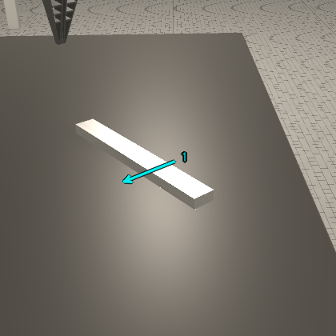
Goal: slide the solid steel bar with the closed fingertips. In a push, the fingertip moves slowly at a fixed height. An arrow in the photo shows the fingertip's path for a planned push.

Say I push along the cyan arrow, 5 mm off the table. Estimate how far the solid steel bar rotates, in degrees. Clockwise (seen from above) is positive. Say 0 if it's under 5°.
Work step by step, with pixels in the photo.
The push goes from [174, 161] to [124, 181].
In the photo, it goes mostly left.
The center of mass is at [136, 158].
The push's line passes below the center of mass.
Pushing left, below the center of mass, turns it clockwise.
Answer: 28
